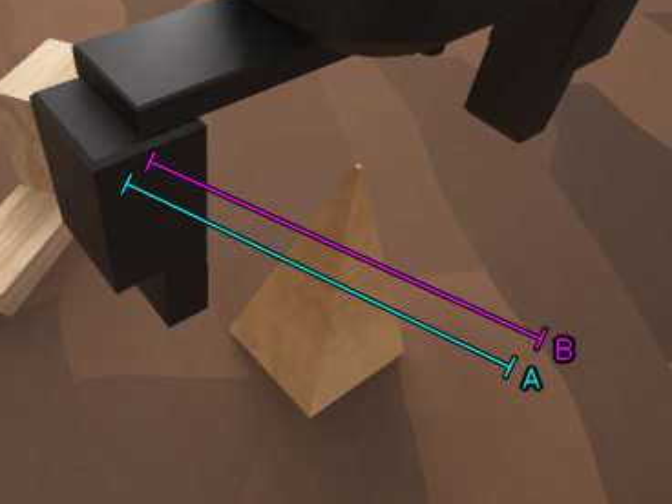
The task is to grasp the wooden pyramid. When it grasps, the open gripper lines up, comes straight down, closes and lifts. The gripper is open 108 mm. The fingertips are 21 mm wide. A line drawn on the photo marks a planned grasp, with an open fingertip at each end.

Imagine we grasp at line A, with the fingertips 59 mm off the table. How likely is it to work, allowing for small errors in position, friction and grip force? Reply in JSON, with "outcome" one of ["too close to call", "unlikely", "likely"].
{"outcome": "unlikely"}
